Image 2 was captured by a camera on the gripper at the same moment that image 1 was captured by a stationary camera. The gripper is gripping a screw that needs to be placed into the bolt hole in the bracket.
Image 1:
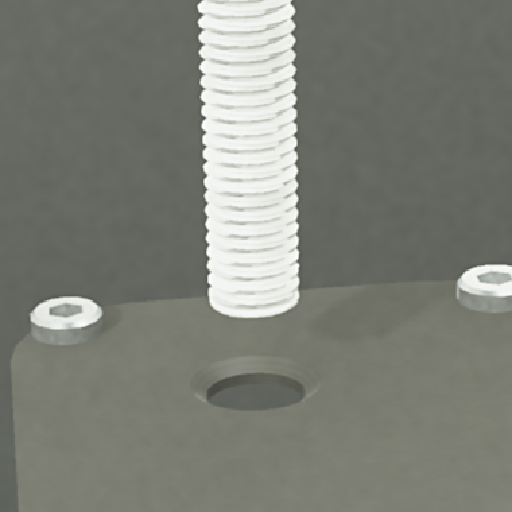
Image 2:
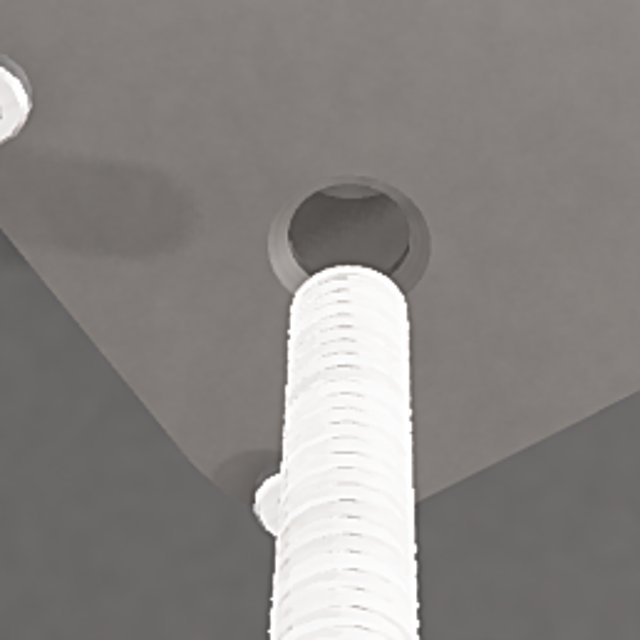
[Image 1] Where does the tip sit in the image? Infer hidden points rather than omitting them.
(254, 301)

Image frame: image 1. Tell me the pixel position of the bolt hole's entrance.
(255, 382)

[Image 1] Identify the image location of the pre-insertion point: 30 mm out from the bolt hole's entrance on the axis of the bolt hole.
(245, 59)

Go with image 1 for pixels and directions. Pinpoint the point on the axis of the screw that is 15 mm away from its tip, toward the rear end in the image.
(249, 139)

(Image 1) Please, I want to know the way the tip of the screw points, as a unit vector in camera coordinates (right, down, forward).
[0.08, 0.89, 0.46]

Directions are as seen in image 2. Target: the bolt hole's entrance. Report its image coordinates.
(349, 245)

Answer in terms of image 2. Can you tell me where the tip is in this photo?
(349, 312)

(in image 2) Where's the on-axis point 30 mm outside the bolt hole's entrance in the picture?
(343, 558)

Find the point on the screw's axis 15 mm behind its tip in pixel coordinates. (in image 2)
(346, 467)

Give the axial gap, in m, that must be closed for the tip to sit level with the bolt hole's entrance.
0.0079 m

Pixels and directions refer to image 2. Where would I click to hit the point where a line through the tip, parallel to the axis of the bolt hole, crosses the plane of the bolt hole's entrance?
(350, 243)

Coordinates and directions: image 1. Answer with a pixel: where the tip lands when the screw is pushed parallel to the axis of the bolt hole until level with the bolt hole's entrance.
(256, 383)

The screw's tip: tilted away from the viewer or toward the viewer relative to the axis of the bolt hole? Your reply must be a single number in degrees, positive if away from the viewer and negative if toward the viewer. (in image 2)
0.2

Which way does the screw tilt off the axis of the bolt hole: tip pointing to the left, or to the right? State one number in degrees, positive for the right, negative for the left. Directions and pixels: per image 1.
-0.2
